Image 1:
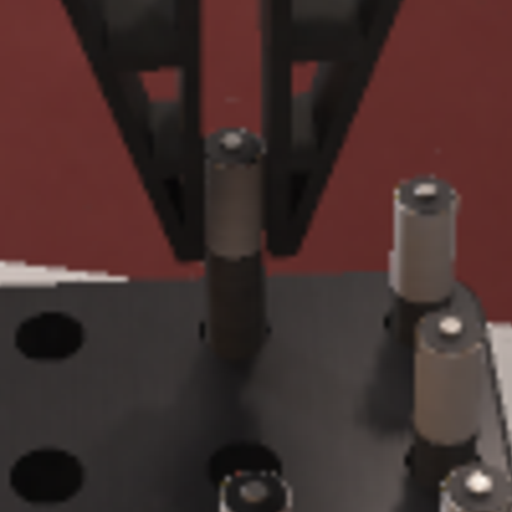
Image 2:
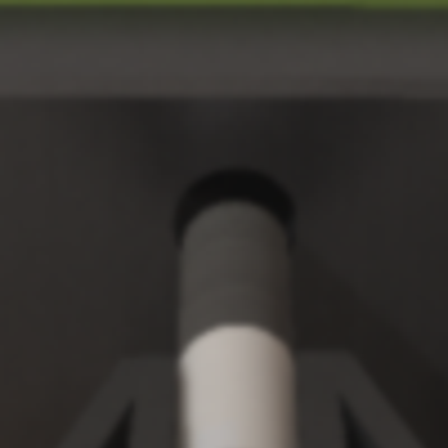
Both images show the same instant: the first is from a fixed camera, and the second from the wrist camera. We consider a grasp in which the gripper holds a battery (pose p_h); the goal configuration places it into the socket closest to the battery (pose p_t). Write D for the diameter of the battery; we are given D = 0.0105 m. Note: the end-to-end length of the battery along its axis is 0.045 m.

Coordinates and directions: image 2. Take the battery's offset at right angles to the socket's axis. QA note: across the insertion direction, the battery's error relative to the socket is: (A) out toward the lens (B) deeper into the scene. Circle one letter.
B
